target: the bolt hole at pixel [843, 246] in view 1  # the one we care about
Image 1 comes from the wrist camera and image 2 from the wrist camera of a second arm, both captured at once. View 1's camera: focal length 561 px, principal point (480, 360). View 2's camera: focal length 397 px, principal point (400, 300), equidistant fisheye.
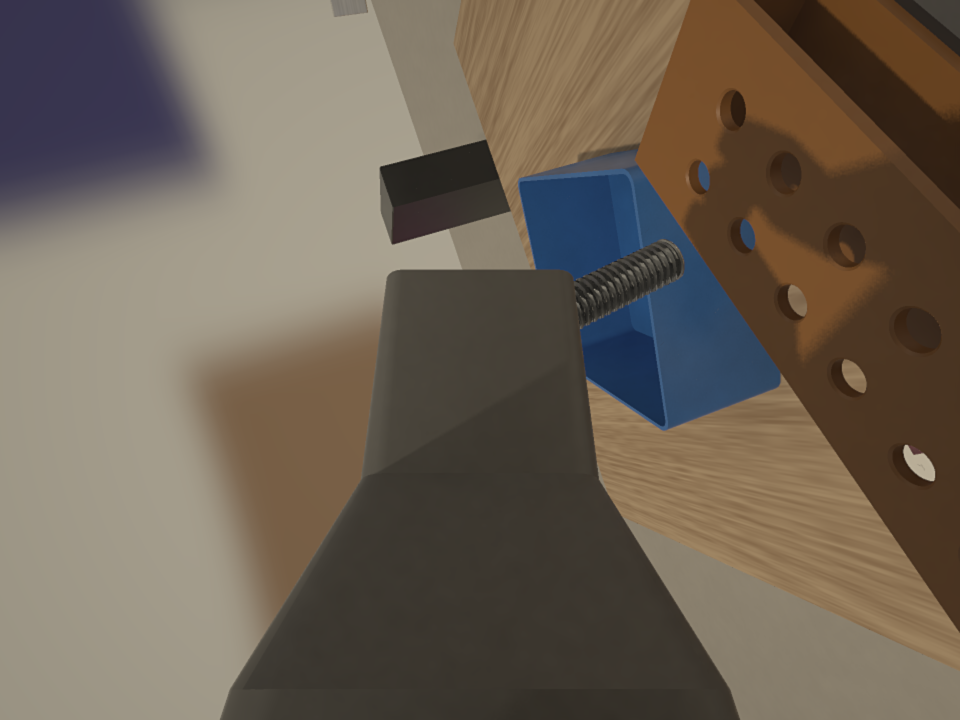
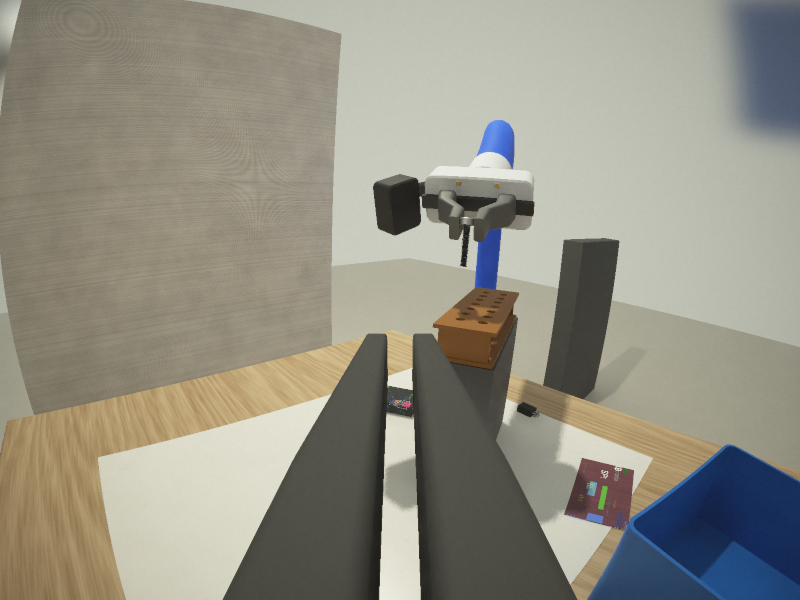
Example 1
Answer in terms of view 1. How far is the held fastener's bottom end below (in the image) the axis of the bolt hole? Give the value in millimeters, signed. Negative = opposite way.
-6.0
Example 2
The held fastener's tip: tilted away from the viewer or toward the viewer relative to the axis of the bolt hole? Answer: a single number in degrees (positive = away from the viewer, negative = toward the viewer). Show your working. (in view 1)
Tip at (669, 259)
10 mm back along its center line: (608, 289)
If it were straight, that would be at (602, 280)
The difference has a component of 2.6 px toward the viewer
At about 3.37 px/mm, that's 2.6 / 3.37 = 0.8 mm
Its rear end leans asin(0.8 / 10) = 5° that way, so its tip points away from the viewer
=> 5
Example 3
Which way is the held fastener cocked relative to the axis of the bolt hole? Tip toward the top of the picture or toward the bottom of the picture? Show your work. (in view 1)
Tip at (669, 259)
10 mm back along its center line: (608, 289)
If it were straight, that would be at (602, 280)
The difference has a component of 10.2 px toward the bottom of the picture
At about 7.79 px/mm, that's 10.2 / 7.79 = 1.3 mm
Its rear end leans asin(1.3 / 10) = 7° that way, so its tip points toward the top of the picture
=> up
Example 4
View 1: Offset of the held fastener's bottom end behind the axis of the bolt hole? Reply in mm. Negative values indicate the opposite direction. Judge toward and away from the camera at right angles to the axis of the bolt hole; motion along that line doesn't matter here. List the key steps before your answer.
View 1: tip at (669, 259), bolt hole at (843, 246)
View 2: tip at (463, 266), bolt hole at (471, 308)
Let g be the gap along the axis, d the offset away from view 1's camera, and s the offset downward in view 1
s ≈ -6.0 mm
In view 1 it looks 18.4 mm out along the axis: 0.71 g + 0.7 d + 0.03 s = 18.4
In view 2 it looks 30.8 mm out along the axis: 0.97 g - 0.16 d + 0.2 s = 30.8
Solving: g = 32.0 mm, d = -5.9 mm
=> -5.9
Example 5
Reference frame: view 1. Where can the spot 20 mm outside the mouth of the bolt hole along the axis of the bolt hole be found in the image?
(732, 284)
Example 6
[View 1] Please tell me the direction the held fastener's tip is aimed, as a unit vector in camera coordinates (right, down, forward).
[0.87, -0.43, 0.25]
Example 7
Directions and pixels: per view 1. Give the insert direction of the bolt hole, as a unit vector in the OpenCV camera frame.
[0.93, -0.31, 0.18]
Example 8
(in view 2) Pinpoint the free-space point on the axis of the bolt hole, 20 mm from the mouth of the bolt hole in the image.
(473, 283)
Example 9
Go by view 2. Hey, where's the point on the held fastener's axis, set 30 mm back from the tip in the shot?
(466, 227)
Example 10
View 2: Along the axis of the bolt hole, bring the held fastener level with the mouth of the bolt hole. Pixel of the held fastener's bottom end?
(460, 307)
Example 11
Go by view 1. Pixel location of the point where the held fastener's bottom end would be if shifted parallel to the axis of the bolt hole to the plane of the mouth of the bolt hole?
(866, 196)
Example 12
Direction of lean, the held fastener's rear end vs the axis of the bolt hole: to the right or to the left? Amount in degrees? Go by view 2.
right, 1°
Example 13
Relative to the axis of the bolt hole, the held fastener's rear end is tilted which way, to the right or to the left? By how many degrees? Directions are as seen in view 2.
right, 1°
